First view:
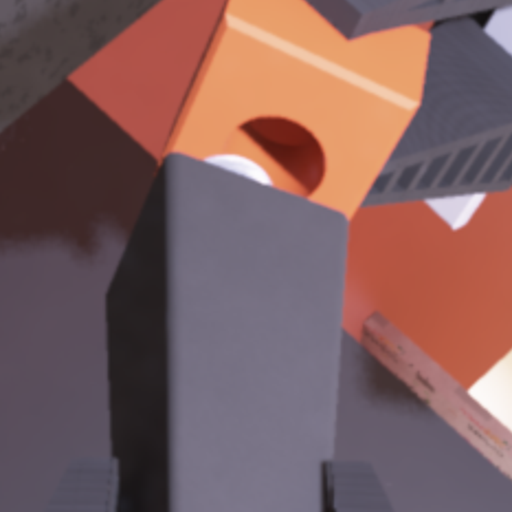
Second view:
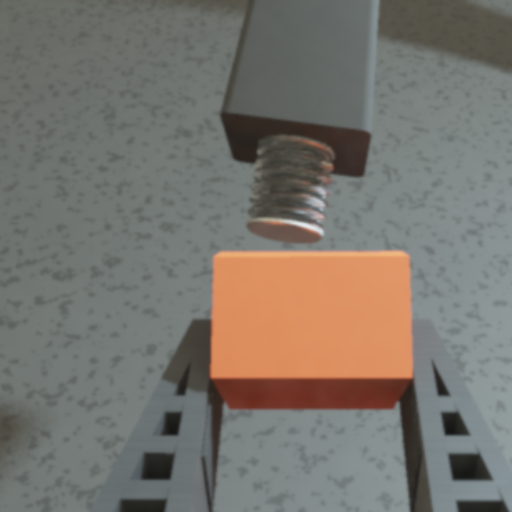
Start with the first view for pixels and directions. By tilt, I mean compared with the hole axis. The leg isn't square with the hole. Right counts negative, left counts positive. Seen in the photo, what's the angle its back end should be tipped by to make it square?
8.4°

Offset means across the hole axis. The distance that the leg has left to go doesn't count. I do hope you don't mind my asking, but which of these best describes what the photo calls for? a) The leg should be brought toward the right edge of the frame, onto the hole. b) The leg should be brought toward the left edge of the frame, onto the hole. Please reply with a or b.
a

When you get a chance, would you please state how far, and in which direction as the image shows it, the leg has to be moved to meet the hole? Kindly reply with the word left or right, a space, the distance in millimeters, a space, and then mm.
right 5.9 mm

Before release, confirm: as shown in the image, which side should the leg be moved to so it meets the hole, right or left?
Right

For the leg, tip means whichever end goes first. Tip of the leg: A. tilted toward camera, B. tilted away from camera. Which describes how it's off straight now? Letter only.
B
